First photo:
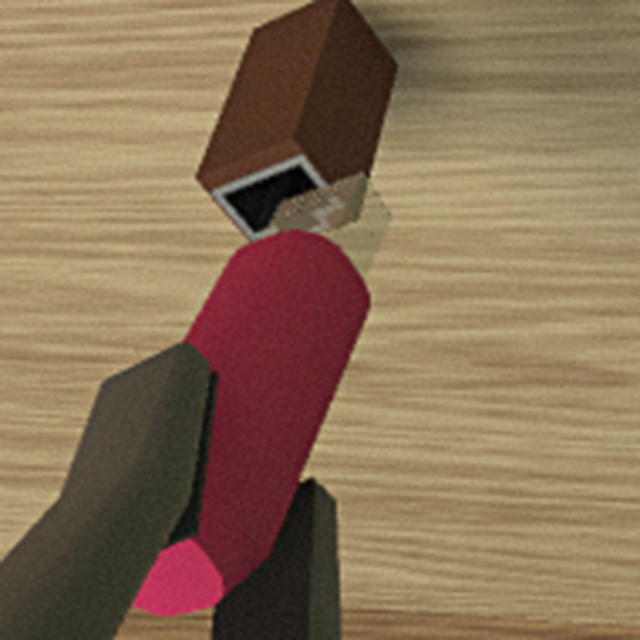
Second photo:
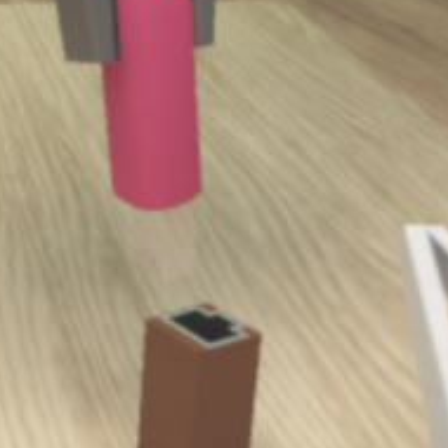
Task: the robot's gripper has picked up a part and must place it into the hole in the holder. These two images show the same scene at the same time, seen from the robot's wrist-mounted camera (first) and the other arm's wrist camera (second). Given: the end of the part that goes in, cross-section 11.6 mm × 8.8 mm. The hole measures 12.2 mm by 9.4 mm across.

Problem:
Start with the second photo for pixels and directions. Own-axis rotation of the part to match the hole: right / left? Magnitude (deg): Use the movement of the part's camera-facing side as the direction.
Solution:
0 deg

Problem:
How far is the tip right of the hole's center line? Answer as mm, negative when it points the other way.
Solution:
-8.2

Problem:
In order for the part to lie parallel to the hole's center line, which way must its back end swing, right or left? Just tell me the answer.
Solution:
right

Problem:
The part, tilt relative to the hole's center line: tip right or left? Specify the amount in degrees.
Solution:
right, 7 deg

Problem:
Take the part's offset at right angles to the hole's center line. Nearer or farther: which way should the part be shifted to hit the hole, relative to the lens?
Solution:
Nearer

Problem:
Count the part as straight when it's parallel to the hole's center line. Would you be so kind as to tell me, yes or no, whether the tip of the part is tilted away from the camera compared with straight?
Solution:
Yes

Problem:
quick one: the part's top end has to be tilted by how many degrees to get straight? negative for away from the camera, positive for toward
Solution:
-6°
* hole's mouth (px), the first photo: (276, 199)
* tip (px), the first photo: (336, 208)
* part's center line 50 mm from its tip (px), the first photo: (183, 521)
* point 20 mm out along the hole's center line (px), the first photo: (238, 316)
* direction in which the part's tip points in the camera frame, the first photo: [0.25, -0.51, 0.82]
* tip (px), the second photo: (162, 264)
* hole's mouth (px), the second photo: (203, 326)
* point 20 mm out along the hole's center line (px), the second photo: (211, 224)
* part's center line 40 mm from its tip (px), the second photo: (147, 61)
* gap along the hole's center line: 8.0 mm
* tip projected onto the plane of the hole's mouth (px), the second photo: (159, 303)
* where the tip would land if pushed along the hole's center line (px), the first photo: (349, 164)

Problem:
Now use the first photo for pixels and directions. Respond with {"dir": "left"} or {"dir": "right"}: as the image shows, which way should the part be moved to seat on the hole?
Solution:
{"dir": "left"}

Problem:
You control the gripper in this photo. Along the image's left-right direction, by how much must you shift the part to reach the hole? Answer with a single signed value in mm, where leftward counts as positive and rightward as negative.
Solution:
+7.2 mm
